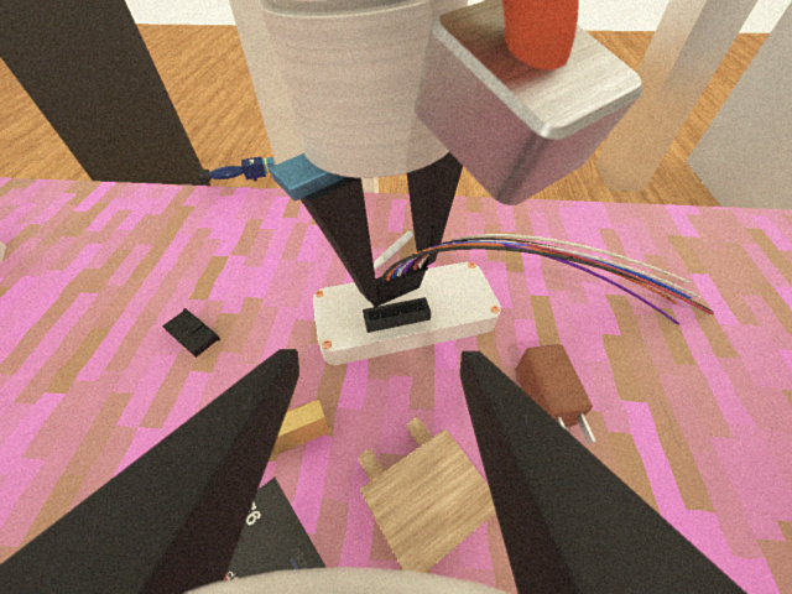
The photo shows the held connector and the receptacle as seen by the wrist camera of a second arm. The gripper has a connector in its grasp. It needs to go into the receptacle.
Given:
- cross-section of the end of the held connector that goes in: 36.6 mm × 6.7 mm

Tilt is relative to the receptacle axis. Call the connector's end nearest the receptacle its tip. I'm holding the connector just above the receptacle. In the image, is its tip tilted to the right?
No
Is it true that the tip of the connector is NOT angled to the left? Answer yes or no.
no
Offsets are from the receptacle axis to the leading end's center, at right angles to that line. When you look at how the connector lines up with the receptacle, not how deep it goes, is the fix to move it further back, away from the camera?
No
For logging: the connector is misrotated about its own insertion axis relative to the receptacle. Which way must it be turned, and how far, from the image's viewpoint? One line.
clockwise 22 degrees
